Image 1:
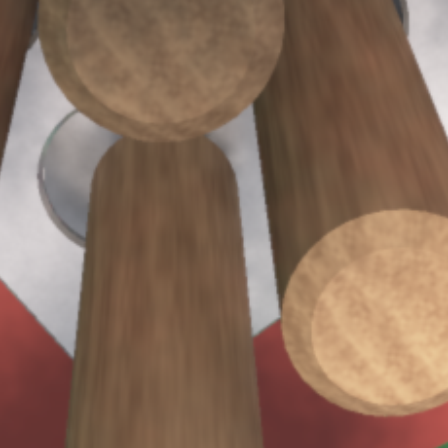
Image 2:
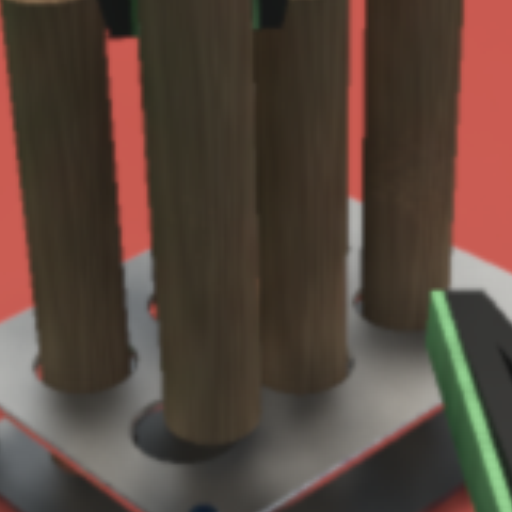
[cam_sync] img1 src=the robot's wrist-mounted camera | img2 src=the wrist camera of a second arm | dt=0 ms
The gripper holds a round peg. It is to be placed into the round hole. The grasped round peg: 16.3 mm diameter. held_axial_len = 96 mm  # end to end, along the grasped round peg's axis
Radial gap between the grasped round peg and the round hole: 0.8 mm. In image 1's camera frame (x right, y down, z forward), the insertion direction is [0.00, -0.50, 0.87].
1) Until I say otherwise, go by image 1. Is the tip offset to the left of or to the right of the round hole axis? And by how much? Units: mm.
Right, 4.6 mm
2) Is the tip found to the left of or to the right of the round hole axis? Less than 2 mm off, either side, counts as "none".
Right
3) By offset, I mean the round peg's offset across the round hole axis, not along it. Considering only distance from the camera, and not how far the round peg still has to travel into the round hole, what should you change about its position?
Move it closer to the camera
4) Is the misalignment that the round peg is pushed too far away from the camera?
Yes
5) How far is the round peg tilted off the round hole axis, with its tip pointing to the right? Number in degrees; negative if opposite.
0
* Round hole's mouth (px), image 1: (123, 178)
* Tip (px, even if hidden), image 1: (164, 189)
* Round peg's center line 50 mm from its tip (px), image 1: (164, 397)
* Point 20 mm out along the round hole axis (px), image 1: (119, 248)
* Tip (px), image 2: (213, 423)
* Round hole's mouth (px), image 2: (185, 428)
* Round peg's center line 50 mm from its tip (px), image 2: (201, 159)
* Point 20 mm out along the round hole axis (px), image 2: (180, 330)
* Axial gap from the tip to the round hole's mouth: 1.3 mm
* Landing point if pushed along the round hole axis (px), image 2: (213, 429)
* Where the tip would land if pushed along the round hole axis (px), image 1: (164, 185)
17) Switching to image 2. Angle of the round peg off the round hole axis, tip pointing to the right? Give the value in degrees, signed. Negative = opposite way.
0
